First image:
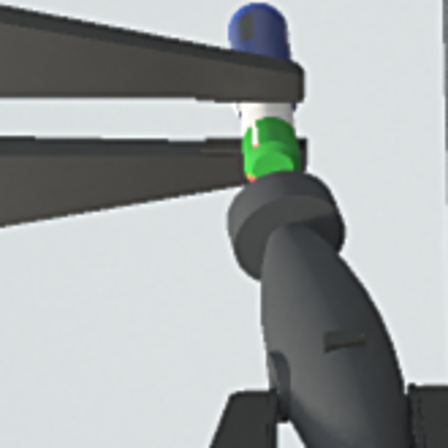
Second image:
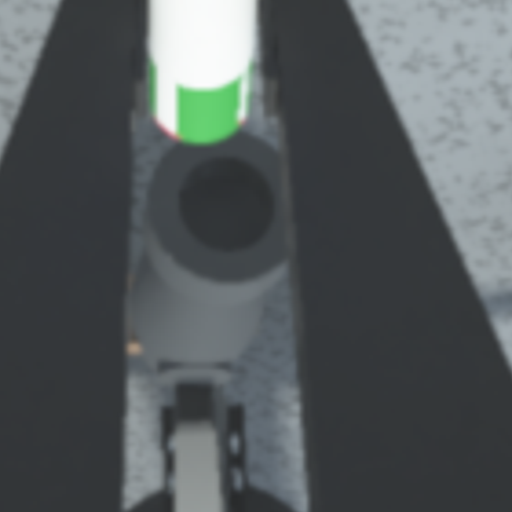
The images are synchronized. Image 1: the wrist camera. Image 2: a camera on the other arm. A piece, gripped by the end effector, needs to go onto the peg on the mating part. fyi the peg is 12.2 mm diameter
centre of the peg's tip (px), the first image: (273, 170)
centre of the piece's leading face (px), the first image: (281, 214)
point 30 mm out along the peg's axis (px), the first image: (281, 250)
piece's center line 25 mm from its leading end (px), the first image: (311, 300)
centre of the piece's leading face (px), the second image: (226, 203)
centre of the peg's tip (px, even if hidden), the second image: (199, 106)
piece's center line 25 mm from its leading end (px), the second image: (206, 266)
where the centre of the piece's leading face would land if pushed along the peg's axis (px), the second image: (232, 103)
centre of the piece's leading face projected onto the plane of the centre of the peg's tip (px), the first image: (274, 153)
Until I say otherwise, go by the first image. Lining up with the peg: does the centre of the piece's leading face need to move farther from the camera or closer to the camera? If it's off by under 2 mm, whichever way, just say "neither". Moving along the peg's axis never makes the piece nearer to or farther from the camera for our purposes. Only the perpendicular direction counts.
farther
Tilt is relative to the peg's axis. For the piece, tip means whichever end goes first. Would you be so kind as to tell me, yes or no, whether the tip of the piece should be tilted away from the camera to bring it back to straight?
Yes
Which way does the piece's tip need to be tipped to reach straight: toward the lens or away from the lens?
Away from the lens, by 5°.
